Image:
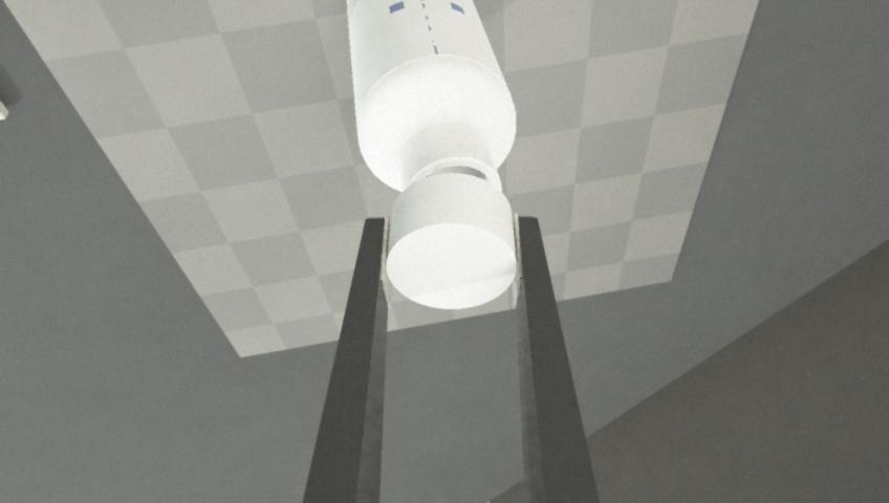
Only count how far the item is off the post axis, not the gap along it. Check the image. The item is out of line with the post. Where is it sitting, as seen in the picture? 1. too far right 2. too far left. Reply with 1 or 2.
2
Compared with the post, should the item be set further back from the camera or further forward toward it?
Further back
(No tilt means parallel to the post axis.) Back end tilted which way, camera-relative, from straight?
Toward the camera.
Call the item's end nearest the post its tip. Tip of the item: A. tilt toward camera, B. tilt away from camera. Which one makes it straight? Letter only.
A
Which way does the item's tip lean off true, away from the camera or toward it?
Away
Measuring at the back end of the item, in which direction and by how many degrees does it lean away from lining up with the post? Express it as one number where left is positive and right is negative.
+8.9°
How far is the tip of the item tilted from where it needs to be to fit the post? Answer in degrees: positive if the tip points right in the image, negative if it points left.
+8.9°
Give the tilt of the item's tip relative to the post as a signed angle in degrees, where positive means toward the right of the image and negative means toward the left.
+8.9°
